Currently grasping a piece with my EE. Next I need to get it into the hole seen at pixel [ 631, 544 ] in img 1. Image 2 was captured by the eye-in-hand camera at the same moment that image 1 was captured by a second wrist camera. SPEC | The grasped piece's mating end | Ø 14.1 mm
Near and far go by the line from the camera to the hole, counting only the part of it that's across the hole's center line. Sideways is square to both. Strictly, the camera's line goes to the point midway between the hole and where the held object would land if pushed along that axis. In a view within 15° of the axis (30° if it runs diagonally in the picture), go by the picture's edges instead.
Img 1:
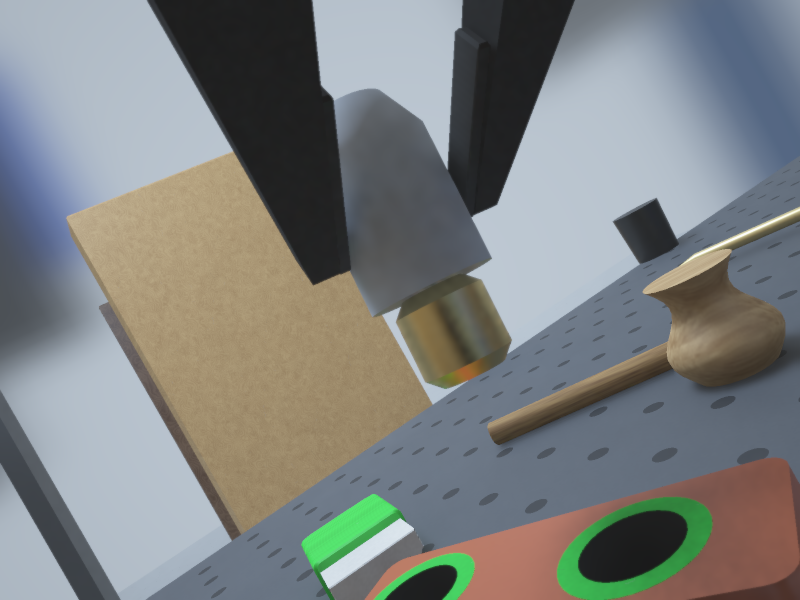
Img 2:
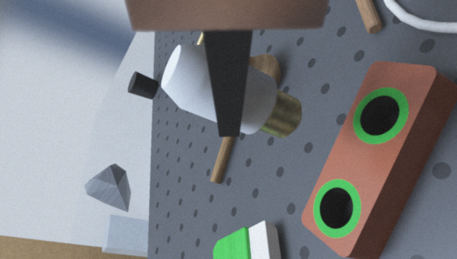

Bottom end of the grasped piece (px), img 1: (474, 373)
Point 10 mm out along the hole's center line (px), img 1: (591, 474)
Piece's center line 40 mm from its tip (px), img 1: (355, 133)
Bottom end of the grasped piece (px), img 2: (291, 120)
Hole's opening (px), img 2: (378, 115)
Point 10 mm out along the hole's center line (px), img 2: (360, 105)
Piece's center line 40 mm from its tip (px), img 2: (182, 71)
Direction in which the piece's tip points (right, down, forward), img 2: [0.85, 0.33, 0.41]
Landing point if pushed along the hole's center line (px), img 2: (341, 141)
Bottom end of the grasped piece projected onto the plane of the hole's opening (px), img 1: (559, 524)
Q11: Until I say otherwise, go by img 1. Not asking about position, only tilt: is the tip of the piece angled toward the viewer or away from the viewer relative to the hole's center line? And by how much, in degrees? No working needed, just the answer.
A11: Toward, 4 degrees
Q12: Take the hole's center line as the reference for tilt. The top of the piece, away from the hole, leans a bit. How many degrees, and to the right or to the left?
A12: 3° to the right
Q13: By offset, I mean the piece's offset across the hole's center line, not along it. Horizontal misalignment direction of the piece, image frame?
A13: left
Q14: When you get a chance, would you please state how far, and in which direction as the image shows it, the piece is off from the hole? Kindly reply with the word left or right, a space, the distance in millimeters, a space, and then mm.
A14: left 7 mm
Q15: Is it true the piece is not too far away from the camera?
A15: No
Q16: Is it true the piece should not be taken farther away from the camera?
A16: Yes
